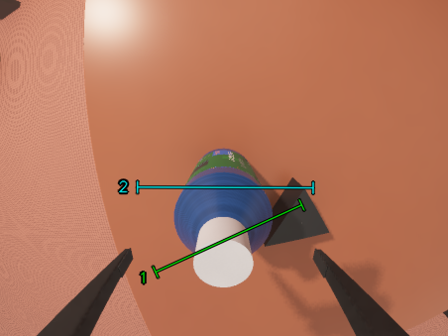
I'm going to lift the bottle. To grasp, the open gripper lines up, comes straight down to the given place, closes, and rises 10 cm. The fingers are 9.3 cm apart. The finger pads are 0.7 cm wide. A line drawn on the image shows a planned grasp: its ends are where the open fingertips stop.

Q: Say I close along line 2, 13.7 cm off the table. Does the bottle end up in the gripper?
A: No.
